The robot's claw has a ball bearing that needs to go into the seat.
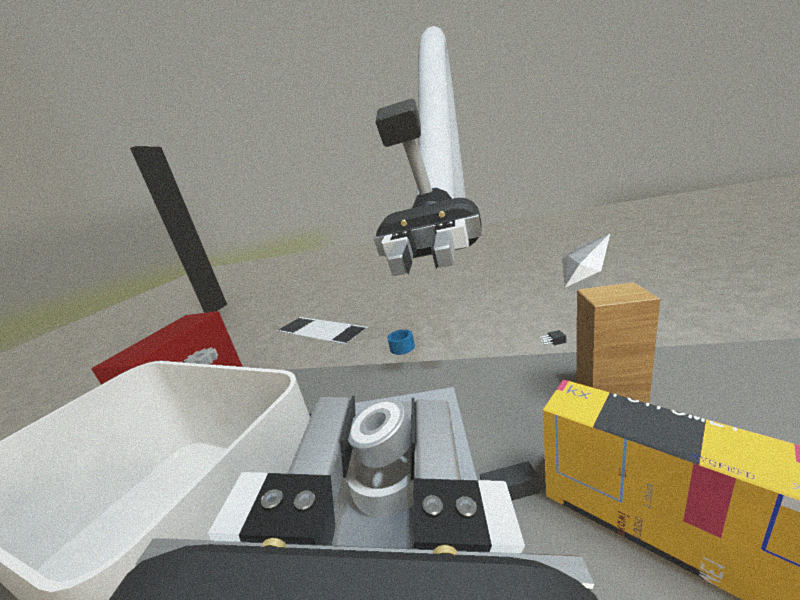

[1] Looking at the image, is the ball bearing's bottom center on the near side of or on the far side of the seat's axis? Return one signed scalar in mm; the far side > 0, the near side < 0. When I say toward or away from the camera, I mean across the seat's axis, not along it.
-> -2.8
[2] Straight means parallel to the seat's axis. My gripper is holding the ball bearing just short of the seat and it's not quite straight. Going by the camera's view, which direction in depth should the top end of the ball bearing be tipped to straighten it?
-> Toward the camera
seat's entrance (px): x=383, y=459
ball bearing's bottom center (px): x=386, y=440
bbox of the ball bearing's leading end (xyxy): [358, 416, 414, 467]
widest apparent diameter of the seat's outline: 62 px
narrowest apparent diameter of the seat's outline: 47 px
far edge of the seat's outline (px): x=377, y=438
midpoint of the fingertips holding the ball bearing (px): x=383, y=413
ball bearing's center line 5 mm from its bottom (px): x=380, y=430
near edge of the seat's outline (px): x=390, y=484
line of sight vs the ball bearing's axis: 51 deg
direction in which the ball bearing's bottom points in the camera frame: [0.40, 0.85, 0.34]
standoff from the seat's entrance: 10.8 mm
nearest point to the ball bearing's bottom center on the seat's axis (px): x=377, y=437
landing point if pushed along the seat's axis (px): x=392, y=462
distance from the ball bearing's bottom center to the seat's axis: 3.9 mm
